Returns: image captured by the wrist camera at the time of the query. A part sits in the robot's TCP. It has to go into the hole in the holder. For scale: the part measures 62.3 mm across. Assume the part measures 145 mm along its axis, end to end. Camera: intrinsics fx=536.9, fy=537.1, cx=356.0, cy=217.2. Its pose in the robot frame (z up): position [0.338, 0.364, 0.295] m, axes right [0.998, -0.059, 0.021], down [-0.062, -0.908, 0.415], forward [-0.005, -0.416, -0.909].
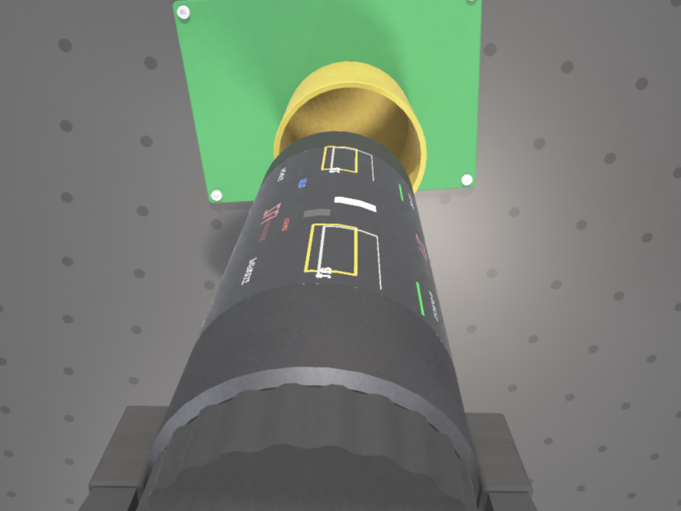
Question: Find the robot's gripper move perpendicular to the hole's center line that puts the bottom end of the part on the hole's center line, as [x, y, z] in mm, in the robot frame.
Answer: [6.1, 7.7, 0.0]
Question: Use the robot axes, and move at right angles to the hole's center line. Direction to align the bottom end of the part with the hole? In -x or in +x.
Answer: +x
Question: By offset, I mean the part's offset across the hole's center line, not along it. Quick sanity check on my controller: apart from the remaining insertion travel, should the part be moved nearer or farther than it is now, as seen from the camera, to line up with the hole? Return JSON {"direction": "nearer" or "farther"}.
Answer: {"direction": "nearer"}
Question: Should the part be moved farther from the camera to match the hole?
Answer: No
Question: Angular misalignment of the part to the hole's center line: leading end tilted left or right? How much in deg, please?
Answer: Right, 1°
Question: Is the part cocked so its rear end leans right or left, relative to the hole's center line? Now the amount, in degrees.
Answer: Left, 1°
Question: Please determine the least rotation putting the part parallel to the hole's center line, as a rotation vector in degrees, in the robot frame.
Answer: [-2, 1, 0]
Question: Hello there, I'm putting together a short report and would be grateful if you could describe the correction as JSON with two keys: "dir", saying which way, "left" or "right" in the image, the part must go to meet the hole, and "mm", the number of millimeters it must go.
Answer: {"dir": "right", "mm": 5.5}
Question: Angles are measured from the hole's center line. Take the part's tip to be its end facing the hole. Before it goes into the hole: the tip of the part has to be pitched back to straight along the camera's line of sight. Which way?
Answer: Away from the lens
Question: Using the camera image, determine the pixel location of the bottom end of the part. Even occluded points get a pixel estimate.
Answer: (337,203)
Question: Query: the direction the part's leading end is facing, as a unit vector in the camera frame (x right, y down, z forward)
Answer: [0.00, -0.44, 0.90]
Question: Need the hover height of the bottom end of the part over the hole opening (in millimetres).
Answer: 32.5 mm
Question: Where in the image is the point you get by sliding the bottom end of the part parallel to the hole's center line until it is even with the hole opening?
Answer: (338,175)
